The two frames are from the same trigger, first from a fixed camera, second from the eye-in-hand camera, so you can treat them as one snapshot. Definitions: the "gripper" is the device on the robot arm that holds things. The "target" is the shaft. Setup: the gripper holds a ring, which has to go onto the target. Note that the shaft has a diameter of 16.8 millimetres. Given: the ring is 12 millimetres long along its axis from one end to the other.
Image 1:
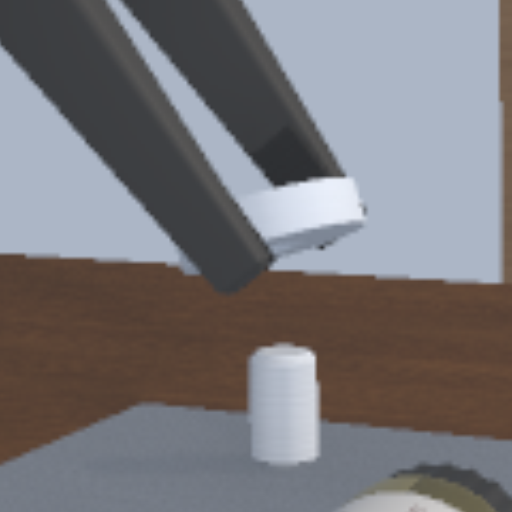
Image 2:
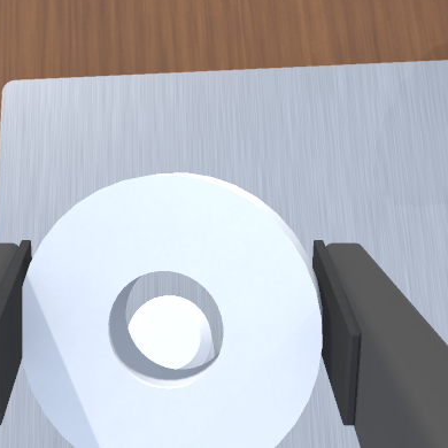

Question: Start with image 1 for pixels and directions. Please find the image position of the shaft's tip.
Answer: [283, 350]
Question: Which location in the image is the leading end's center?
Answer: [274, 248]
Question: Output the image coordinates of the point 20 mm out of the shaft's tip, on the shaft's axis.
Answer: [282, 272]
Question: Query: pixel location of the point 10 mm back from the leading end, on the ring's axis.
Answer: [264, 210]
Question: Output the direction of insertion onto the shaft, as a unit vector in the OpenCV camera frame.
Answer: [0.01, 1.00, 0.03]
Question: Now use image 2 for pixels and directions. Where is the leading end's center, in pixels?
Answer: [178, 315]
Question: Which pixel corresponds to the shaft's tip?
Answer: [167, 336]
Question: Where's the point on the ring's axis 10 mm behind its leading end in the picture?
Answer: [167, 327]
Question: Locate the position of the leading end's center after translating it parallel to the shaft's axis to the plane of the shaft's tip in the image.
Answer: [187, 337]
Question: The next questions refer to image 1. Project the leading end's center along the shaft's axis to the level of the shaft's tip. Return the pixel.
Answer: [276, 353]
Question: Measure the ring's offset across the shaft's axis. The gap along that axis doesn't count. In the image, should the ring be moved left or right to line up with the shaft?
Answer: Right
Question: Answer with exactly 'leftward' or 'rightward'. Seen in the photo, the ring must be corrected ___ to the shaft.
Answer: rightward
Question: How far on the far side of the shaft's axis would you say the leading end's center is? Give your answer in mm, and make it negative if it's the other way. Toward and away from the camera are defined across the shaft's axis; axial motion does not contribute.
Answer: -3.3
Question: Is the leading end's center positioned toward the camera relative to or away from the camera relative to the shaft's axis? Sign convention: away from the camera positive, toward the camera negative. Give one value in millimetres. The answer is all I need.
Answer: -3.3
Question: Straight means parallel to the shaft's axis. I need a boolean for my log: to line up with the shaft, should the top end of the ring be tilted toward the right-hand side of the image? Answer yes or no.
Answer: yes
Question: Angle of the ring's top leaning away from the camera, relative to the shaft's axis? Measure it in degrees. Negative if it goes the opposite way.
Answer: 15.2
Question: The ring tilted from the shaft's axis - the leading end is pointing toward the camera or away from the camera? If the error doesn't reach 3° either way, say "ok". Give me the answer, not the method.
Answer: Toward
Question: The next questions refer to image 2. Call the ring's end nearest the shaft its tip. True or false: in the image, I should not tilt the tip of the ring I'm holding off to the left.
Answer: False
